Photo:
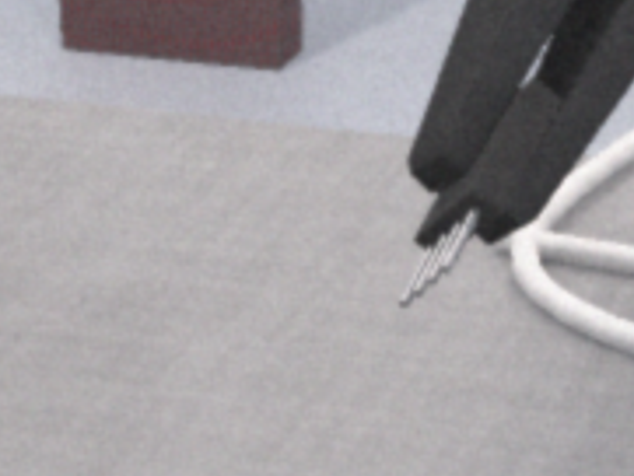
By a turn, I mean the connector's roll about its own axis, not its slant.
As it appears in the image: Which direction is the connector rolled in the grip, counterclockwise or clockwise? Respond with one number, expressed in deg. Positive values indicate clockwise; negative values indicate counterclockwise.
-8
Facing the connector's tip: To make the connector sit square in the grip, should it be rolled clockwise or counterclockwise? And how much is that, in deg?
8° clockwise
